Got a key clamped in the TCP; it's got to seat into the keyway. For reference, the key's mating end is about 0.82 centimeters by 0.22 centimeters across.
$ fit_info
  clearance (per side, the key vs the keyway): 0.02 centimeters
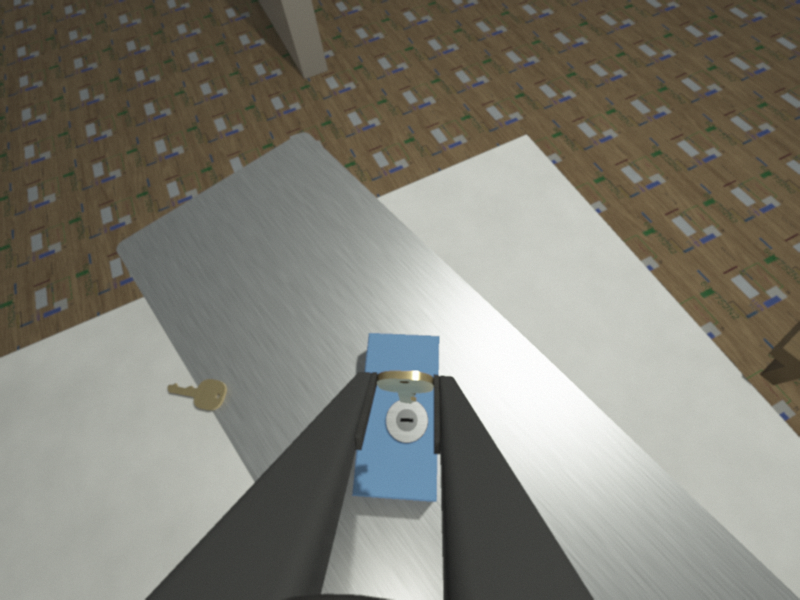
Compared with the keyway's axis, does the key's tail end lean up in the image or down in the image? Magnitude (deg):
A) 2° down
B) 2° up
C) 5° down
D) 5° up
B
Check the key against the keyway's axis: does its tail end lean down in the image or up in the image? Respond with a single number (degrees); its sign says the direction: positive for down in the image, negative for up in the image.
-2
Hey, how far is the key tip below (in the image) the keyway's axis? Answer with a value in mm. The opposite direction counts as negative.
0.0
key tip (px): (409, 401)
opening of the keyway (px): (406, 420)
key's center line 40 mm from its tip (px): (404, 379)
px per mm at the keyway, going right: 1.5
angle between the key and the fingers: 48°
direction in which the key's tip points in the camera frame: [0.06, 0.46, 0.89]
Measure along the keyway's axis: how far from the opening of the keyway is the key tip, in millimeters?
Unclear from nearly end-on: about 46 to 73 mm. A side view would settle it.
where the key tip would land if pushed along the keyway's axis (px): (412, 420)
